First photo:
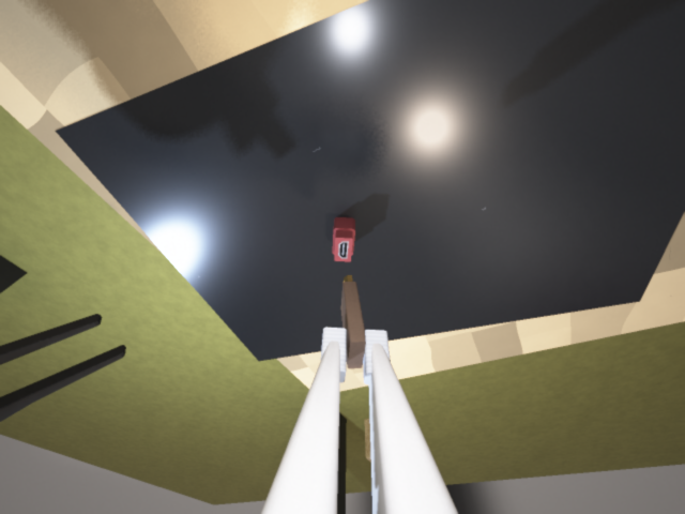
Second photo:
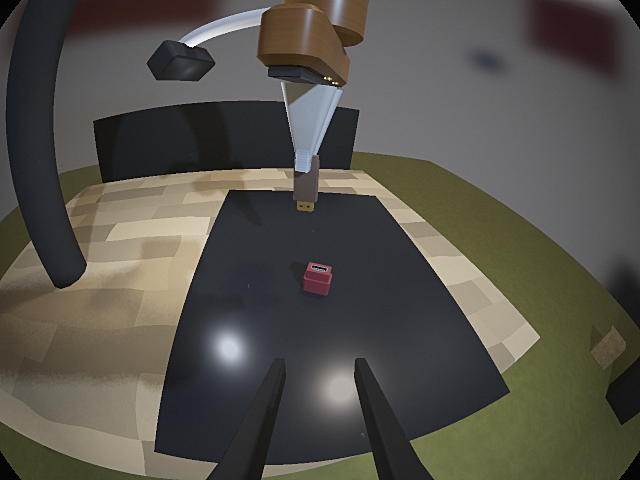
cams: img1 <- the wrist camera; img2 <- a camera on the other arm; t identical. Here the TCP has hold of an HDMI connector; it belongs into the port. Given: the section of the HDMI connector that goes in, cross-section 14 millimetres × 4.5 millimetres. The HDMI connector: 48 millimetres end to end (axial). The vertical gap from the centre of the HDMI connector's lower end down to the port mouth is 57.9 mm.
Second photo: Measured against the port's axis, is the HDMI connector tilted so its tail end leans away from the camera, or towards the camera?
Away

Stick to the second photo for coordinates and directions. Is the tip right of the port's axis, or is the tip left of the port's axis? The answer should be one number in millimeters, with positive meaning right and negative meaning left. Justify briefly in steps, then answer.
Tip at (305, 210), port at (319, 268)
Gap along the axis ≈ 57.9 mm
Pushed straight in, it lands at (300, 262)
Its miss has a component of 19.6 px left
Scale that way ≈ 1.02 px/mm
Offset = 19.6 / 1.02 = 19.2 mm
Answer: -19.2

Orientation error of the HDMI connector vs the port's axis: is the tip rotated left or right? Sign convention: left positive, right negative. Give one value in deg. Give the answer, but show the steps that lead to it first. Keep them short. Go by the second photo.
Tip at (305, 210)
30 mm back along its center line: (306, 175)
If it were straight, that would be at (308, 177)
The difference has a component of 2.6 px left
At about 1.24 px/mm, that's 2.6 / 1.24 = 2.1 mm
Its tail end leans asin(2.1 / 30) = 4° that way, so its tip points right
Answer: -4

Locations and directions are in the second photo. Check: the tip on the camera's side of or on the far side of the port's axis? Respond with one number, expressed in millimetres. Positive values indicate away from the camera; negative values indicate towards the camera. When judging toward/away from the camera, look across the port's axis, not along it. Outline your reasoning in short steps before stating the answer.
The second photo: tip at (305, 210), port at (319, 268)
The first photo: tip at (346, 284), port at (343, 250)
Let g be the gap along the axis, d the offset away from the second photo's camera, and s the offset to the right in the second photo
s ≈ -19.2 mm
In the second photo it looks 47.0 mm out along the axis: 0.77 g + 0.64 d + 0.03 s = 47.0
In the first photo it looks 2.8 mm across the axis (right is positive): 0.99 d + 0.13 s = 2.8
Solving: g = 57.3 mm, d = 5.3 mm
Answer: 5.3
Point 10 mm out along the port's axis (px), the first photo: (343, 258)
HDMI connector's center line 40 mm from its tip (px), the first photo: (354, 341)
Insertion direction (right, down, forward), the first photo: [0.03, -0.63, 0.78]
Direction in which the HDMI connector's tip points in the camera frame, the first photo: [-0.07, -0.56, 0.82]
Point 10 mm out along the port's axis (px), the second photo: (320, 260)
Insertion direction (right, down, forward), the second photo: [-0.12, 0.83, 0.55]
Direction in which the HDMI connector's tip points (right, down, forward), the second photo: [-0.05, 0.89, 0.46]
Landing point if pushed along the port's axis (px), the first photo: (347, 228)

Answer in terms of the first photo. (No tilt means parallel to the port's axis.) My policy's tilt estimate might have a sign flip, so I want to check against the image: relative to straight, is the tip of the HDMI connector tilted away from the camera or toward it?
The tip is tilted away from the camera.

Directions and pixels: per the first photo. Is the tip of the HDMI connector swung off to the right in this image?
No.
